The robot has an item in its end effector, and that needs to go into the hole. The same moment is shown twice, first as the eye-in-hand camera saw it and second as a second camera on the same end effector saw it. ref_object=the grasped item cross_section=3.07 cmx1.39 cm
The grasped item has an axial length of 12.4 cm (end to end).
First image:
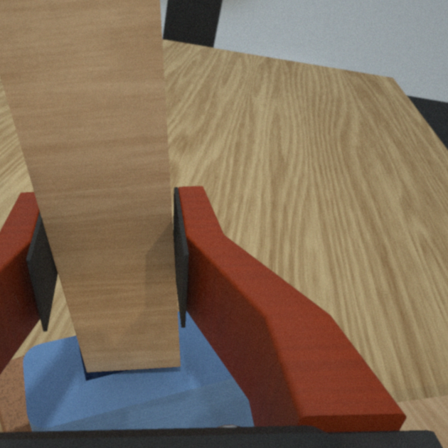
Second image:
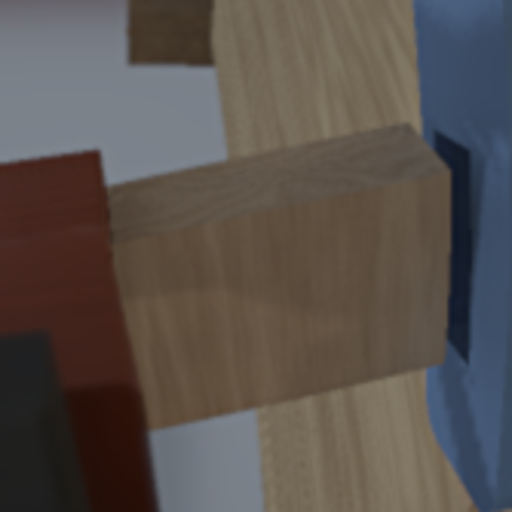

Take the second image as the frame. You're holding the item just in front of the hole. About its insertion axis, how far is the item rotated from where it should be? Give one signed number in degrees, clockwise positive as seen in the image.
+14.6°

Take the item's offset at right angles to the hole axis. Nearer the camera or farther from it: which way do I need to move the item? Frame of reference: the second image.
Farther from it.

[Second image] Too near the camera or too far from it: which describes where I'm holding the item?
Too near the camera.

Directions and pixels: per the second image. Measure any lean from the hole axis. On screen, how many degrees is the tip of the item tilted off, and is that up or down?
4.8°, up

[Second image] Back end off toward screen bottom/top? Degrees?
Toward screen bottom, 4.8°
